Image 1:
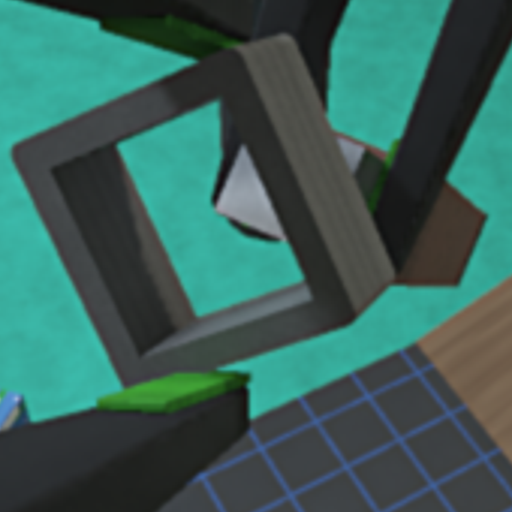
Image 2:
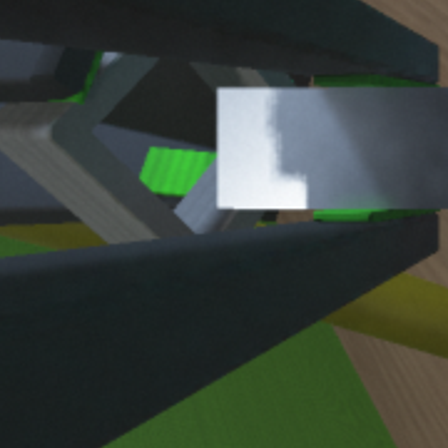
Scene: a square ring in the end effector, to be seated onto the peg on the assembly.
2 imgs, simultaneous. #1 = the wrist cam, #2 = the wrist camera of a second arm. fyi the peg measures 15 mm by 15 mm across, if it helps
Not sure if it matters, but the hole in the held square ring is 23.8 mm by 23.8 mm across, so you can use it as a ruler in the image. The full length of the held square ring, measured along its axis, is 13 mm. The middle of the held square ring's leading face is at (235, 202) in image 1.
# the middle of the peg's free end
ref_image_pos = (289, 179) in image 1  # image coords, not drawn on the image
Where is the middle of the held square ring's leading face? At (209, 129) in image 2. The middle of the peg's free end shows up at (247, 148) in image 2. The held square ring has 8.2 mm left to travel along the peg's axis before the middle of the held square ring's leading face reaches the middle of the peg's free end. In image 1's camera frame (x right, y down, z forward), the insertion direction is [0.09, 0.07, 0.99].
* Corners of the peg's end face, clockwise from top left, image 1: (260, 104), (364, 147), (319, 255), (214, 210)

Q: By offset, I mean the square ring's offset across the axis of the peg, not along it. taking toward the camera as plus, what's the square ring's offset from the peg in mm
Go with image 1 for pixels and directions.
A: -3 mm

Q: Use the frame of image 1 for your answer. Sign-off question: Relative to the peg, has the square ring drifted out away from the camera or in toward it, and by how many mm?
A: Out away from the camera, 3 mm

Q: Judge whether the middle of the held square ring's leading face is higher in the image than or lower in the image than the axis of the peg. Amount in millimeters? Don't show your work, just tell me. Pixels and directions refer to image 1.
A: Lower, 5 mm

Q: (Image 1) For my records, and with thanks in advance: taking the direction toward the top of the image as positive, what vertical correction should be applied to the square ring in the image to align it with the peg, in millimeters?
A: +5 mm
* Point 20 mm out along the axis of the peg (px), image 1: (241, 160)

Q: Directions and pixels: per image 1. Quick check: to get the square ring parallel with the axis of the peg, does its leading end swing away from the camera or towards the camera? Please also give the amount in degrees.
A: Away, 4 deg

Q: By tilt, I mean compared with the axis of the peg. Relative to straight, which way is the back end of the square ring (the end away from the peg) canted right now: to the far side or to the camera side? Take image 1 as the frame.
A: Far side
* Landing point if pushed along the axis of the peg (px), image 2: (265, 128)

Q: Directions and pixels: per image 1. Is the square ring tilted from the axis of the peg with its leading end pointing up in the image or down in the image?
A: Up

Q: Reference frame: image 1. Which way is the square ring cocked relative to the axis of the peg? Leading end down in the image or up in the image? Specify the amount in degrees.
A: Up, 22 deg

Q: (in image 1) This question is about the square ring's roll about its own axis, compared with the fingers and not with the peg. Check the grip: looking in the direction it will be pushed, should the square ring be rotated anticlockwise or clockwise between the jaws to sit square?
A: It should be rotated clockwise between the jaws.

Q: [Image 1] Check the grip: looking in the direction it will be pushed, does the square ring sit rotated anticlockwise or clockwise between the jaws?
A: It sits rotated anticlockwise between the jaws.
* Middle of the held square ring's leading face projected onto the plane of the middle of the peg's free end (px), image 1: (255, 207)
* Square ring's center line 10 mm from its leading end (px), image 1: (193, 224)

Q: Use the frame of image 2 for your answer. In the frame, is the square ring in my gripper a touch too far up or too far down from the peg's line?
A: up

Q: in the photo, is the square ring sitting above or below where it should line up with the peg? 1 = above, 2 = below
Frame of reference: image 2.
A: 1
